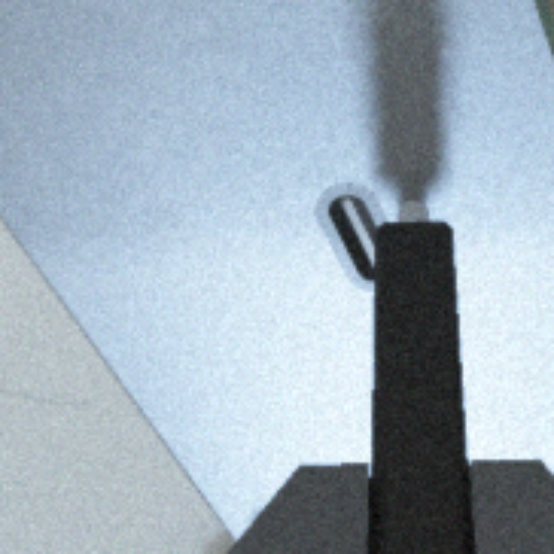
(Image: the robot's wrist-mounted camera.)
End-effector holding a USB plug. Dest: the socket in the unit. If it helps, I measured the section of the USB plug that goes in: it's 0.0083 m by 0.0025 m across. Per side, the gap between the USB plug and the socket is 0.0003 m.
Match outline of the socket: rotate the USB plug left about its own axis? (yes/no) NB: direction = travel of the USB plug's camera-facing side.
yes

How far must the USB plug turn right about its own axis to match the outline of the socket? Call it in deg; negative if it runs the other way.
-20

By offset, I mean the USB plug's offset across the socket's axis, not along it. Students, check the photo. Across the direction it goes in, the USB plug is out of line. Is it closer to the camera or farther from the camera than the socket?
Closer

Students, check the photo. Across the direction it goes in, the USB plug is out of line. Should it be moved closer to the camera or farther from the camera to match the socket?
Farther

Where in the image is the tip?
(414, 244)

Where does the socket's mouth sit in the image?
(362, 239)

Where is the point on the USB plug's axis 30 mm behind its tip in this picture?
(420, 518)

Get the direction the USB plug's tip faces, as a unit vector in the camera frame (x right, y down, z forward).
[-0.01, -0.69, 0.72]

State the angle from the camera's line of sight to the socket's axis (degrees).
34°

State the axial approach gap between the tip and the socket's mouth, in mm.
3 mm

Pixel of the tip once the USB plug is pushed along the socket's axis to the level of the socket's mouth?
(413, 223)
